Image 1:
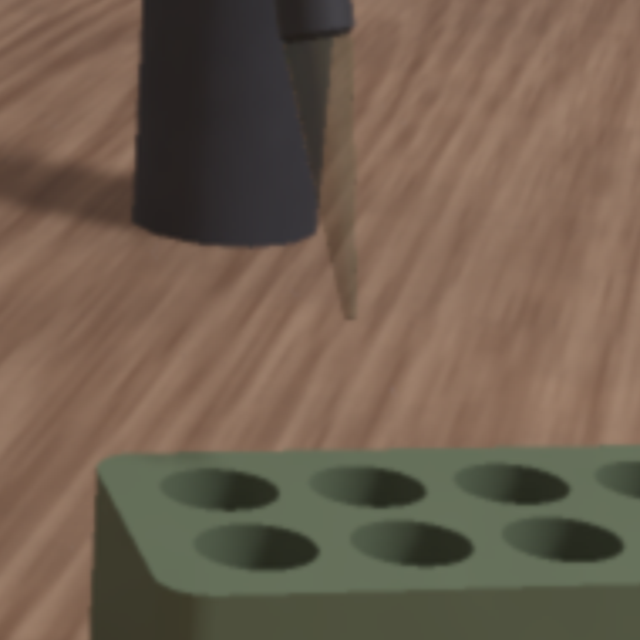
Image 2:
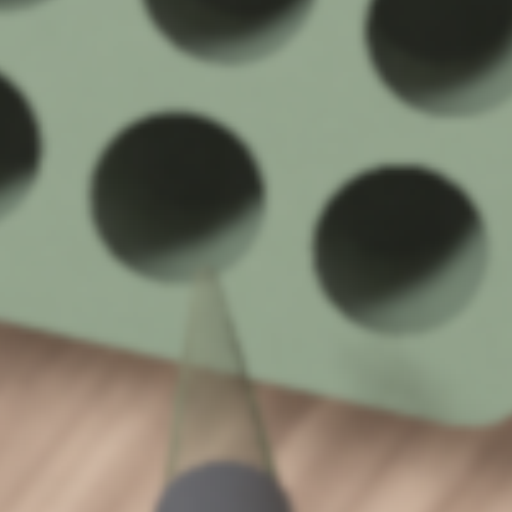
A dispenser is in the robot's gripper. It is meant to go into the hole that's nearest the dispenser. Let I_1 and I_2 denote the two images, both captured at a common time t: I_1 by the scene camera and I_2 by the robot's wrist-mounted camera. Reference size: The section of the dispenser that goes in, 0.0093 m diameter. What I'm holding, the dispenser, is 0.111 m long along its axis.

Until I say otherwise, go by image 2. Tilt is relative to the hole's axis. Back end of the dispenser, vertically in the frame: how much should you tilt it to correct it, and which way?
15°, up
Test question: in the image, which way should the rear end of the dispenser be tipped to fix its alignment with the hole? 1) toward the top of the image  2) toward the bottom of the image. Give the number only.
1
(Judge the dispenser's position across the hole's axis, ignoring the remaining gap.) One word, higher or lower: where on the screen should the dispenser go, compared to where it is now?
higher
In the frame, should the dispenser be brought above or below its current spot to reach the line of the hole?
Above
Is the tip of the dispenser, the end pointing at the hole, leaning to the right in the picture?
No
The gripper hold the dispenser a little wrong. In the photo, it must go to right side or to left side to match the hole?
Left side
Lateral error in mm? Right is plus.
4.2 mm
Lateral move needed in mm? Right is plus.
-4.2 mm
